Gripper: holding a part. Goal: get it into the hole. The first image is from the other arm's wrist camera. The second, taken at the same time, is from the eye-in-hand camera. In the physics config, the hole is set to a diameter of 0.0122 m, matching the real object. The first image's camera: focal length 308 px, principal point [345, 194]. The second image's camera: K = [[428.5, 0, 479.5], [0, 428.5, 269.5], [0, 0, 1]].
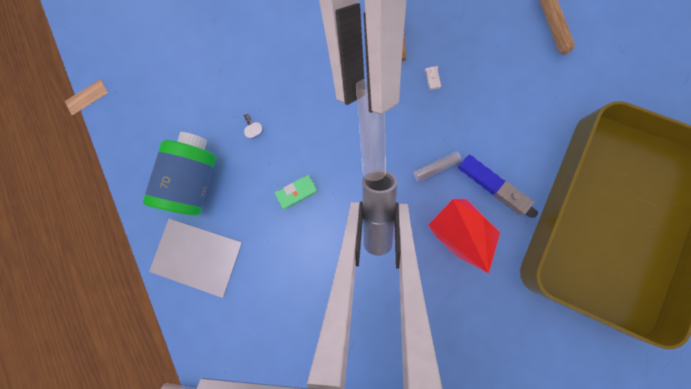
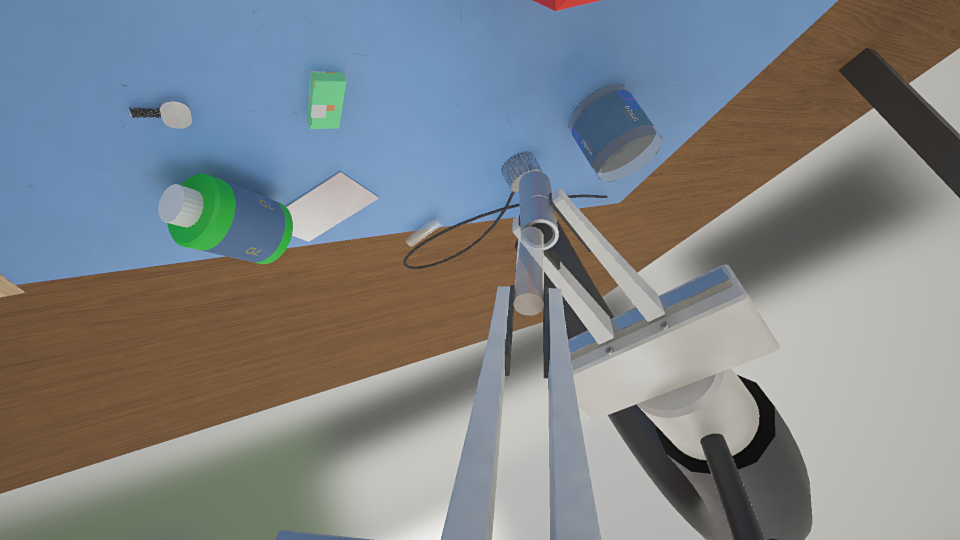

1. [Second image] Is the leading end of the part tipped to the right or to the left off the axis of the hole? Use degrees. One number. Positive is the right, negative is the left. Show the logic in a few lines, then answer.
Leading end at [531, 236]
30 mm back along its center line: [529, 277]
If it were straight, that would be at [533, 277]
The difference has a component of 4.3 px to the left
At about 2.5 px/mm, that's 4.3 / 2.5 = 1.7 mm
Its tail end leans asin(1.7 / 30) = 3° that way, so its leading end points to the right
=> 3
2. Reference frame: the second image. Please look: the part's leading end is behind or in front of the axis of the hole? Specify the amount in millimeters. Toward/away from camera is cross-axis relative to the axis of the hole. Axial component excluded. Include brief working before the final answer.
The second image: leading end at [531, 236], hole at [539, 235]
The first image: leading end at [374, 174], hole at [379, 181]
Let g be the gap along the axis, d the offset away from the second image's camera, and s the offset to the right in the second image
s ≈ -4.0 mm
In the second image it looks -0.2 mm out along the axis: 0.56 g + 0.83 d + 0.01 s = -0.2
In the first image it looks 3.2 mm out along the axis: 0.76 g - 0.55 d - 0.34 s = 3.2
Solving: g = 1.5 mm, d = -1.2 mm
=> In front, 1.2 mm
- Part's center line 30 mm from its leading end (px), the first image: [371, 119]
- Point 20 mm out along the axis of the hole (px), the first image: [380, 147]
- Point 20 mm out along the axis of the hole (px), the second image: [542, 261]
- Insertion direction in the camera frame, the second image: [0.05, -0.62, 0.78]
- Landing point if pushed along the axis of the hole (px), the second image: [530, 234]
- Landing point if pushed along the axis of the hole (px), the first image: [374, 176]
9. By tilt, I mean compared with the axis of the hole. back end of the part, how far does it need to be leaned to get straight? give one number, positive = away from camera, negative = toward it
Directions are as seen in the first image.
-2°
